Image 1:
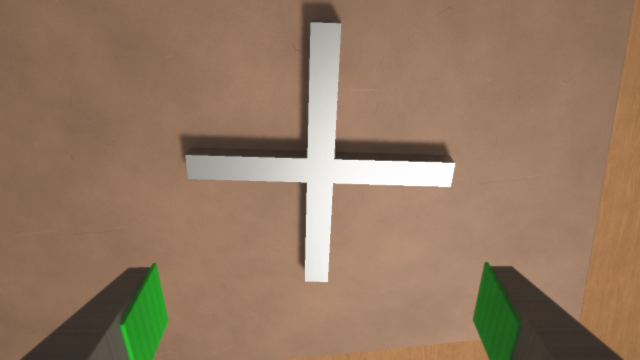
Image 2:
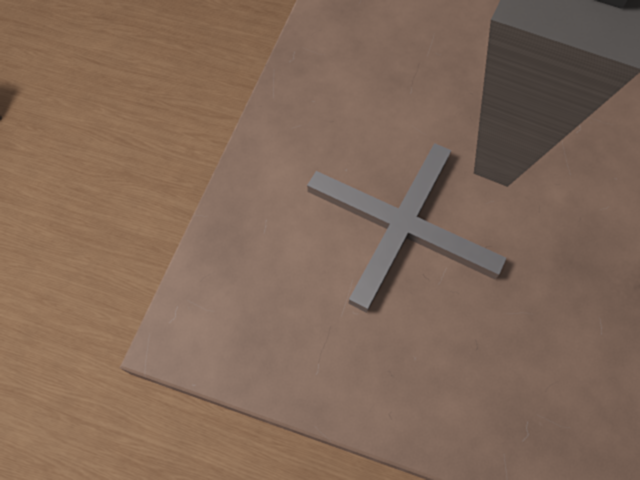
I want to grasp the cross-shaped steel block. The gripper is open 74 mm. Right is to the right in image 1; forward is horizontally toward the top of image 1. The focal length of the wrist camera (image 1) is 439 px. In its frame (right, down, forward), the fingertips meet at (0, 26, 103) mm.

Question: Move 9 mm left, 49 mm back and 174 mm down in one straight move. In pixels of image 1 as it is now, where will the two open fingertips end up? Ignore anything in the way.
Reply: (247, 166) and (363, 166)

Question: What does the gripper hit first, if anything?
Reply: The cross-shaped steel block

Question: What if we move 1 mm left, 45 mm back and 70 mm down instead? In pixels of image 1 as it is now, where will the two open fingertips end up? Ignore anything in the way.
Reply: (231, 260) and (405, 260)

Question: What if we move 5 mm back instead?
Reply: (165, 310) and (473, 309)

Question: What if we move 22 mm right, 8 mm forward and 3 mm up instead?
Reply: (251, 274) and (586, 273)
